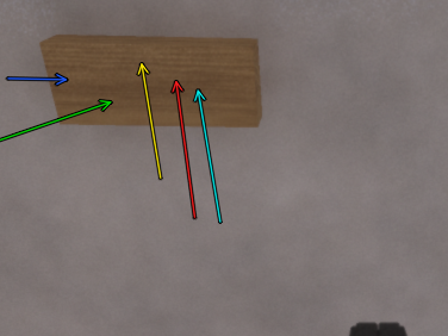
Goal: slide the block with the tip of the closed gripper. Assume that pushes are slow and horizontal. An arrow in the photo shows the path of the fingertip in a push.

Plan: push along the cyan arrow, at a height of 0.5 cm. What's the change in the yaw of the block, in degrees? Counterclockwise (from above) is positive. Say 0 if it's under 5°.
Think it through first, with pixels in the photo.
The push goes from (220, 222) to (198, 90).
In the photo, it goes mostly up.
The center of mass is at (158, 81).
The push's line passes right of the center of mass.
Pushing up, right of the center of mass, turns it counterclockwise.
Answer: 26
